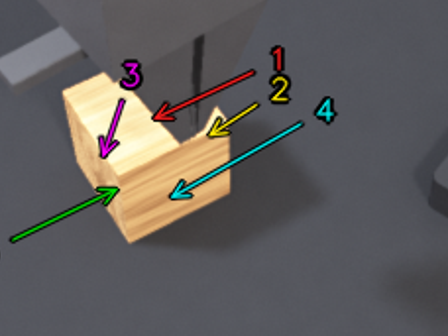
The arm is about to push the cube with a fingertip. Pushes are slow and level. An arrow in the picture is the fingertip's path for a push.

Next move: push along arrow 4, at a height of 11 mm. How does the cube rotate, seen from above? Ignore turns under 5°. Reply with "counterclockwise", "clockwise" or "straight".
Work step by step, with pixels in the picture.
The push goes from (301, 124) to (172, 196).
In the picture, it goes mostly left.
The center of mass is at (148, 143). Projected to the push's height, it's at (151, 164).
The push's line passes below the center of mass.
Pushing left, below the center of mass, turns it clockwise.
Answer: clockwise
